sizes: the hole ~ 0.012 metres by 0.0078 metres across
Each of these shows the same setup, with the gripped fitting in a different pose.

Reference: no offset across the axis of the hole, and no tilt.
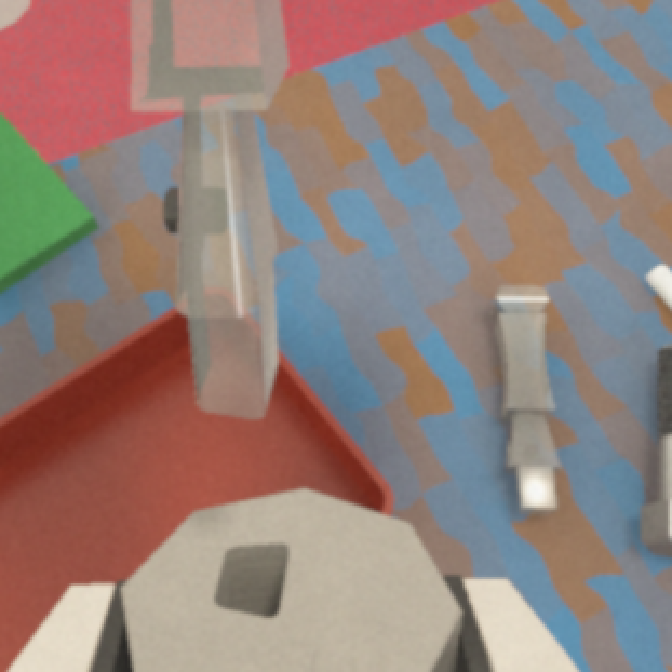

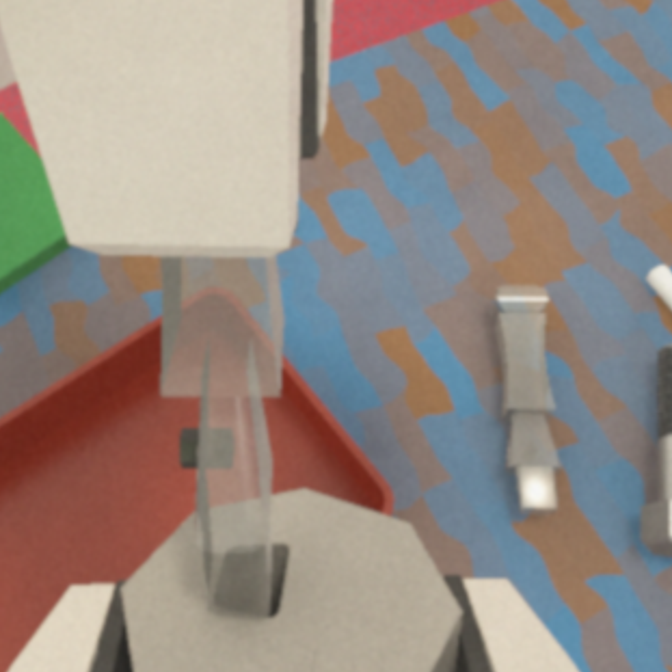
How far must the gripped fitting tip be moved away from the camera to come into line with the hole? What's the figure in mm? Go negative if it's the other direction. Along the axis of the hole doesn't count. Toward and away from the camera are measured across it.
+1

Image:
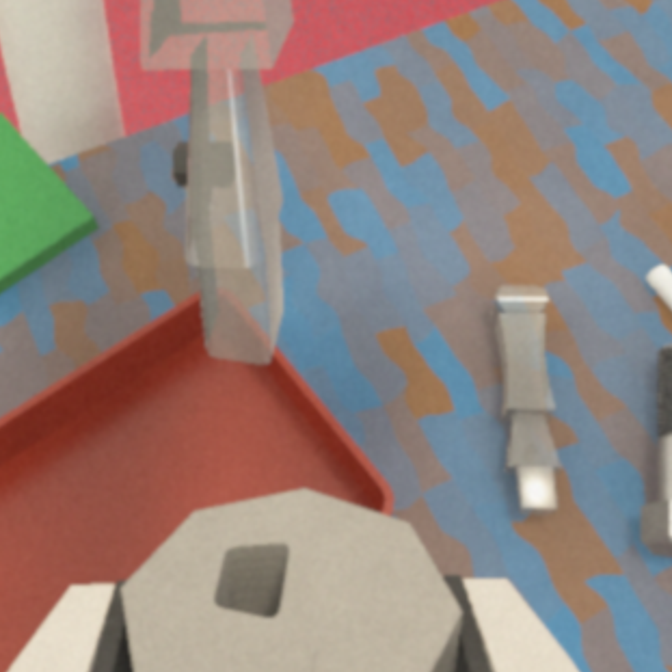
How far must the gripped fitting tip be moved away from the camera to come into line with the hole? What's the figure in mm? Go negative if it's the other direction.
-6

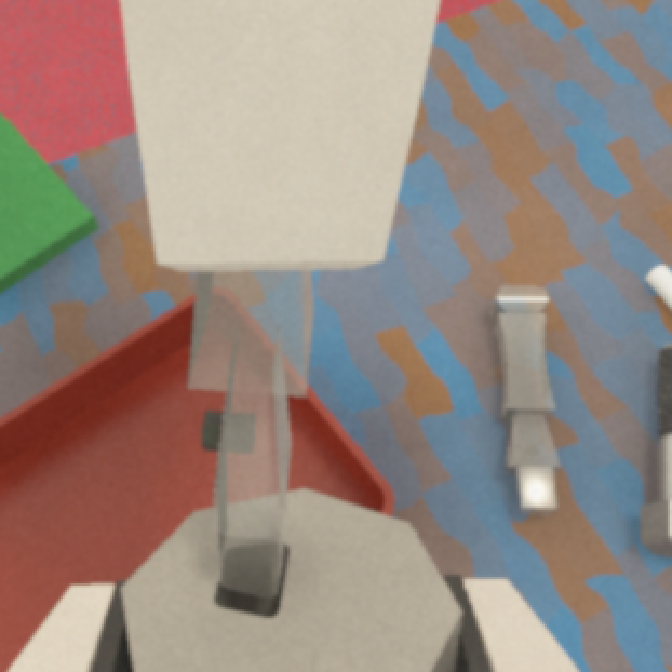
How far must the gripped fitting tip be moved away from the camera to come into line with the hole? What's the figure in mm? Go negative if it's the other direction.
-2

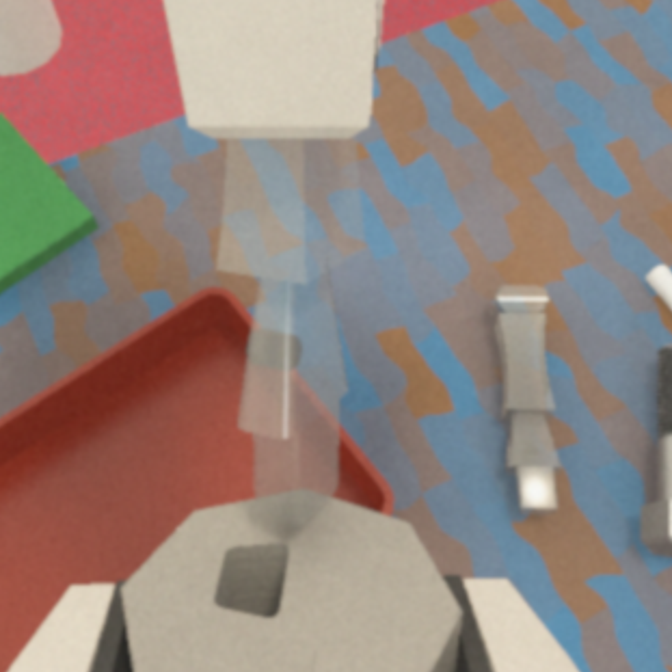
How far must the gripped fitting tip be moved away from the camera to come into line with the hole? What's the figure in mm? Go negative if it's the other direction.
-9

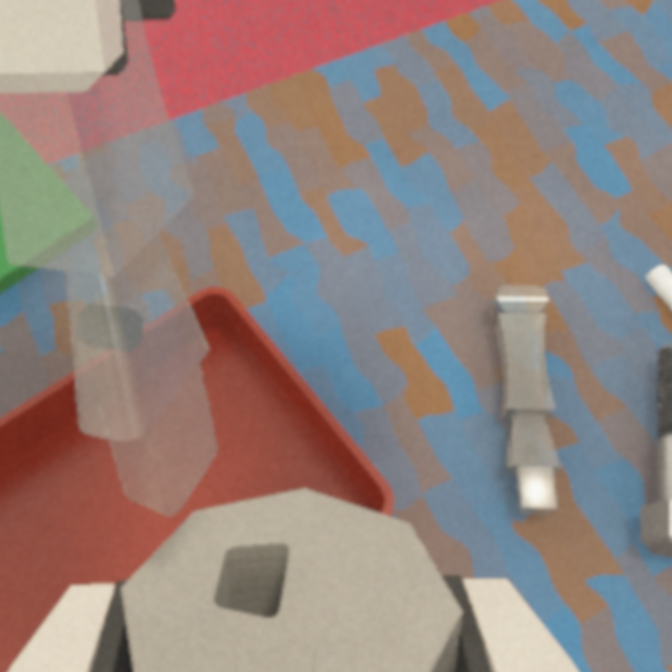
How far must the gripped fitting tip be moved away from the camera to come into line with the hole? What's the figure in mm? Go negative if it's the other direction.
-2

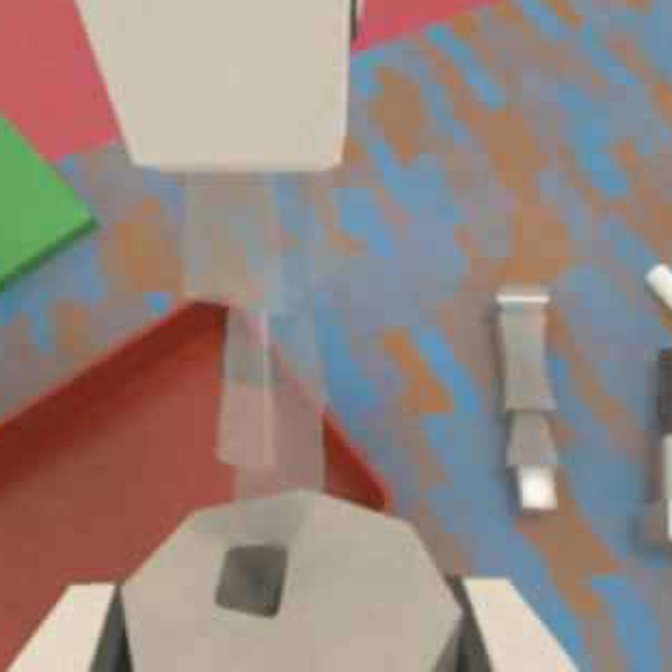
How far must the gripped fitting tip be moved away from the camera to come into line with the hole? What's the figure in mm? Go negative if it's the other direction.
-3
